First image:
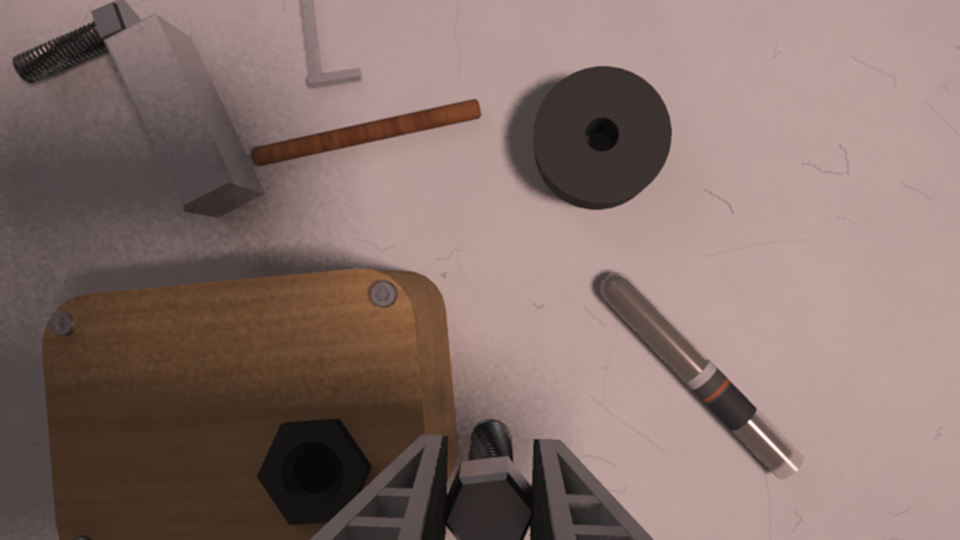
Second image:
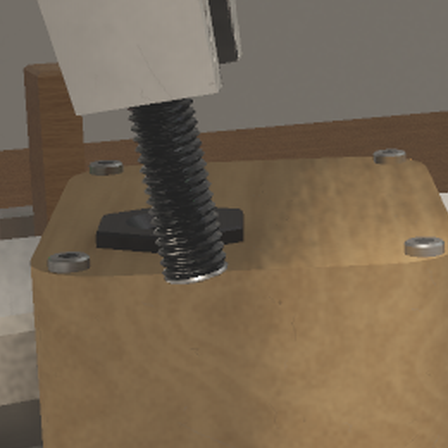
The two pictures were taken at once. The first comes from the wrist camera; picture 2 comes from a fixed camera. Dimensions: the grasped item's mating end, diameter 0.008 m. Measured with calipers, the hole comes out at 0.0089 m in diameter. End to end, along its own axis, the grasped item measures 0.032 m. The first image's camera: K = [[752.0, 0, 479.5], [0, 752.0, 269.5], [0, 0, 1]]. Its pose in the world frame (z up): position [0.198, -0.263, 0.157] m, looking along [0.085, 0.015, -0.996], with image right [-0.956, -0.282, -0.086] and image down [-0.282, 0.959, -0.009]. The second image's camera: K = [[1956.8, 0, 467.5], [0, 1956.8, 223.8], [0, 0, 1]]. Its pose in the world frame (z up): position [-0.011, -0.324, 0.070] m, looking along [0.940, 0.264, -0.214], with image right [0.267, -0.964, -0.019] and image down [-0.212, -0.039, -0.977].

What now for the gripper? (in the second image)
Tilt the grasped item's tail end 8.9 deg right and 2.3 deg farther from the camera, pivoting on its tip. Move the grasped item 2.9 mm left and 35.6 mm farther from the camera. Then push it straight in.
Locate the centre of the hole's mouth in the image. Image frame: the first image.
(312, 473)
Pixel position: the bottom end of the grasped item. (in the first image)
(491, 437)
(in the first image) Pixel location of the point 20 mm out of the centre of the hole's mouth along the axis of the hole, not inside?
(275, 504)
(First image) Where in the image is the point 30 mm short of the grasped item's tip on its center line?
(489, 509)
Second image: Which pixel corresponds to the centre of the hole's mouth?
(171, 219)
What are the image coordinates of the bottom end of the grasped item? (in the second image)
(196, 274)
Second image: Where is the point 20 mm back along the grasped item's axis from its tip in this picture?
(161, 113)
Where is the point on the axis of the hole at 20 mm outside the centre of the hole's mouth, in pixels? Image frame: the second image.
(163, 74)
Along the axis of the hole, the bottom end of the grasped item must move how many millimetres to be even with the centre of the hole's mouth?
0.7 mm
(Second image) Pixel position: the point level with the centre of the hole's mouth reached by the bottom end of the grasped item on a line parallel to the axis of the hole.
(196, 280)
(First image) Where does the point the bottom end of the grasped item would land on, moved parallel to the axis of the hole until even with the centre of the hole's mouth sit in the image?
(491, 437)
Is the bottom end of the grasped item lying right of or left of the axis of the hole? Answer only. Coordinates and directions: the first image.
Right
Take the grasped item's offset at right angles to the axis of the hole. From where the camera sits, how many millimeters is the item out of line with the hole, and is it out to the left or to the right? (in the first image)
34.9 mm, to the right
